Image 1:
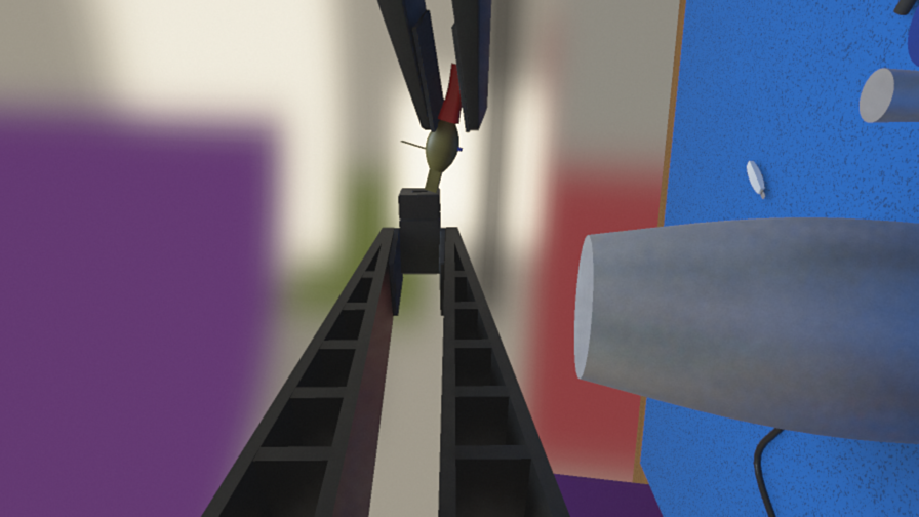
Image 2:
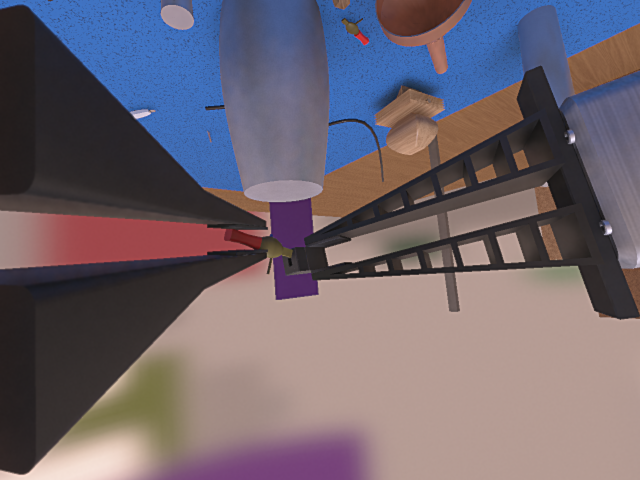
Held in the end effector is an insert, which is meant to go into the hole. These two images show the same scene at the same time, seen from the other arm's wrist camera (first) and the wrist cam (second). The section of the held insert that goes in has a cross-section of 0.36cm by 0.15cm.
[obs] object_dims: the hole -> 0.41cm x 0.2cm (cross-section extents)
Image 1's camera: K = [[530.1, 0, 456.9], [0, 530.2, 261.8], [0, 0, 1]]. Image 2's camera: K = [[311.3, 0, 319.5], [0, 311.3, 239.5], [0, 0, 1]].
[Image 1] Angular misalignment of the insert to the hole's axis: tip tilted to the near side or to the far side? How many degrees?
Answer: 0°
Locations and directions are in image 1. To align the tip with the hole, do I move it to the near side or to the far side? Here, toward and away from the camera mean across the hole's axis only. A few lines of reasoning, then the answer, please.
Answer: Image 1: tip at (430, 190), hole at (419, 191)
Image 2: tip at (290, 253), hole at (289, 261)
Let g be the gap along the axis, d the offset away from image 1's camera, and s the offset to the right in image 1
s ≈ 3.2 mm
In image 1 it looks 0.1 mm out along the axis: 0.98 g + 0.22 d = 0.1
In image 2 it looks -0.7 mm out along the axis: 0.69 g + 0.7 d + 0.18 s = -0.7
Solving: g = 0.7 mm, d = -2.5 mm
Answer: Far side
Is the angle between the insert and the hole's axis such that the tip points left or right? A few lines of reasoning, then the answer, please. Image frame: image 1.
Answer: Tip at (430, 190)
20 mm back along its center line: (448, 119)
If it were straight, that would be at (429, 117)
The difference has a component of 19.5 px right
At about 3.71 px/mm, that's 19.5 / 3.71 = 5.3 mm
Its back end leans asin(5.3 / 20) = 15° that way, so its tip points left
Answer: Left
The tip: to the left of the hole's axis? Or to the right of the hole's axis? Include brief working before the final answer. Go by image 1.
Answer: Tip at (430, 190), hole at (419, 191)
Gap along the axis ≈ 0.6 mm
Pushed straight in, it lands at (431, 192)
Its miss has a component of 11.1 px right
Scale that way ≈ 3.52 px/mm
Offset = 11.1 / 3.52 = 3.2 mm
Answer: Right
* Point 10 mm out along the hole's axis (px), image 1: (418, 155)
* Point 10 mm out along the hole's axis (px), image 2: (274, 262)
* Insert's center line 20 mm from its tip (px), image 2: (256, 242)
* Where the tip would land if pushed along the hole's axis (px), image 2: (291, 253)
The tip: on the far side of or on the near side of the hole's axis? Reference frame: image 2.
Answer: Near side
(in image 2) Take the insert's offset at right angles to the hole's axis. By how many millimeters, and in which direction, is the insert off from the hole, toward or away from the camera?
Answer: 1.5 mm toward the camera
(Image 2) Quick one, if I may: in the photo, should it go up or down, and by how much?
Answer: Down, 3.7 mm
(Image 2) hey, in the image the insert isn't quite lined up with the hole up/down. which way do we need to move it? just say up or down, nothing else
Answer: down
